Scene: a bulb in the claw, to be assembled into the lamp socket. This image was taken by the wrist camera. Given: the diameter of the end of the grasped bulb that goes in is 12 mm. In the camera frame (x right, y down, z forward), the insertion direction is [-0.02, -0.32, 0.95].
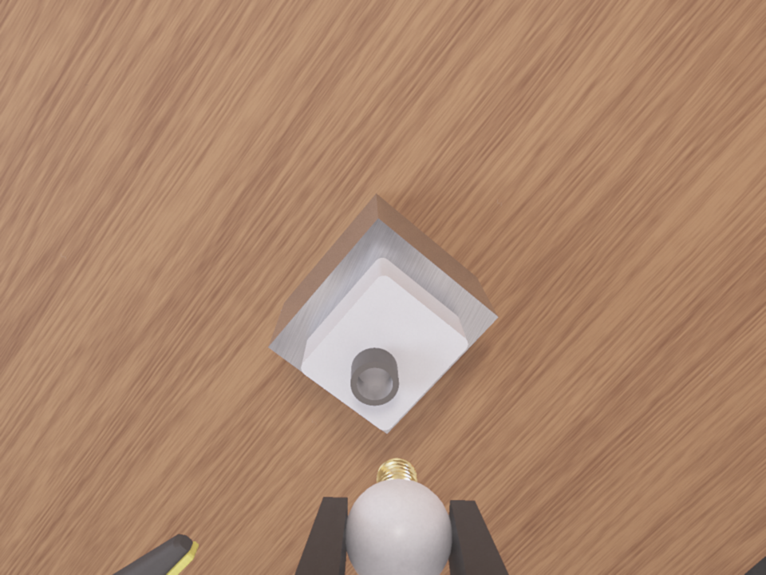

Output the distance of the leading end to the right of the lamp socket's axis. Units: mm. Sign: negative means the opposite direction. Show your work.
Leading end at (396, 474), lamp socket at (374, 384)
Gap along the axis ≈ 53.9 mm
Pushed straight in, it lands at (390, 389)
Its miss has a component of 15.3 px to the right
Scale that way ≈ 2.65 px/mm
Offset = 15.3 / 2.65 = 5.8 mm
Answer: 5.8
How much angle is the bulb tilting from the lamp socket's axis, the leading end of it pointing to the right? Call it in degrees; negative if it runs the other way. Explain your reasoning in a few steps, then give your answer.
Leading end at (396, 474)
30 mm back along its center line: (398, 540)
If it were straight, that would be at (401, 545)
The difference has a component of 3.1 px to the left
At about 3.95 px/mm, that's 3.1 / 3.95 = 0.8 mm
Its rear end leans asin(0.8 / 30) = 2° that way, so its leading end points to the right
Answer: 2
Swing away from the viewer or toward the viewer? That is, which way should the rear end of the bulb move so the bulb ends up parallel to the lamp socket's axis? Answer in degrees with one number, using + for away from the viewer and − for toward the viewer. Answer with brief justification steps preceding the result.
Leading end at (396, 474)
30 mm back along its center line: (398, 540)
If it were straight, that would be at (401, 545)
The difference has a component of 5.2 px toward the viewer
At about 3.23 px/mm, that's 5.2 / 3.23 = 1.6 mm
Its rear end leans asin(1.6 / 30) = 3° that way, so its leading end points away from the viewer
Answer: 3
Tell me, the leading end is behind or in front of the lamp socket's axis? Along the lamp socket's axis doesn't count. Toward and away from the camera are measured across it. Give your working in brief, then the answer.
Leading end at (396, 474), lamp socket at (374, 384)
Gap along the axis ≈ 53.9 mm
Pushed straight in, it lands at (390, 389)
Its miss has a component of 6.2 px away from the viewer
Scale that way ≈ 2.38 px/mm
Offset = 6.2 / 2.38 = 2.6 mm
Answer: Behind
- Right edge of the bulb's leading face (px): (415, 474)
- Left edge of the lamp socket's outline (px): (356, 385)
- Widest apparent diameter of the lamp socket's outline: 36 px
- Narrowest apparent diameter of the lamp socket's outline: 32 px
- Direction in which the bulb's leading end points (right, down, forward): [0.00, -0.27, 0.96]
